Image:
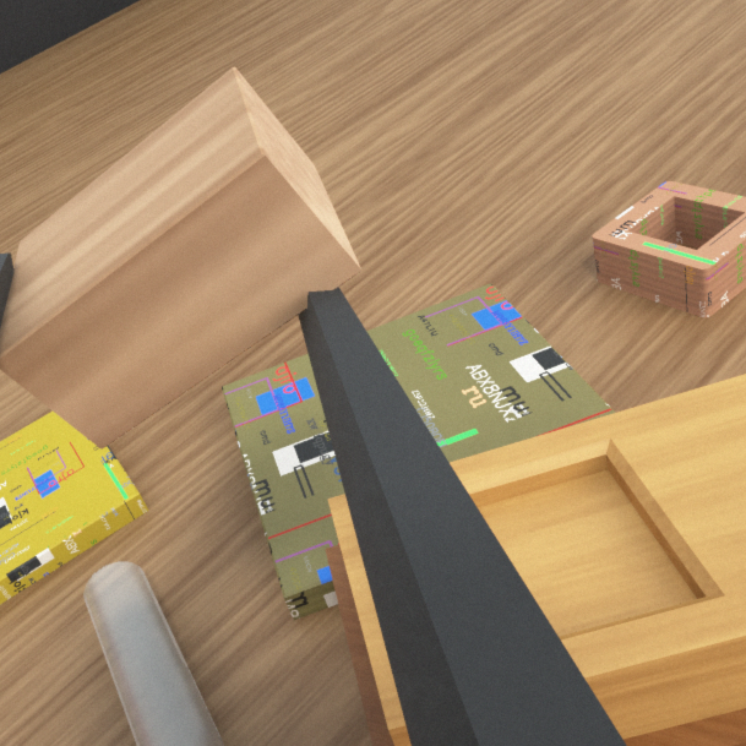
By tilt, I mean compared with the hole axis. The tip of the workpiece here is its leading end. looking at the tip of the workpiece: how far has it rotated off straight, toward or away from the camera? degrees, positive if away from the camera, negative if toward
+3°
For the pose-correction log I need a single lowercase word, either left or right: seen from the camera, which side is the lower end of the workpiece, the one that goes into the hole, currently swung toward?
right
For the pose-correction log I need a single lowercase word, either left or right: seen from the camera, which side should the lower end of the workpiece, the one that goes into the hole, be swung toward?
left
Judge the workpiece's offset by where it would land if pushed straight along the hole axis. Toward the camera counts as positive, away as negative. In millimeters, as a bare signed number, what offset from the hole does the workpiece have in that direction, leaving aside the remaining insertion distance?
7.2
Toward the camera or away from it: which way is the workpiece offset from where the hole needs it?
Toward
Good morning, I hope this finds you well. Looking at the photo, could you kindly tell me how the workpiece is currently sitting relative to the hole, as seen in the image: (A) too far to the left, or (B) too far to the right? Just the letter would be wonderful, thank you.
A
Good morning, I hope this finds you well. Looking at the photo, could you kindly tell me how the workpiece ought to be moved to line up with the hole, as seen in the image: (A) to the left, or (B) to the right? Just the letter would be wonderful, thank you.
B
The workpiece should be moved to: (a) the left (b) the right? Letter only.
b
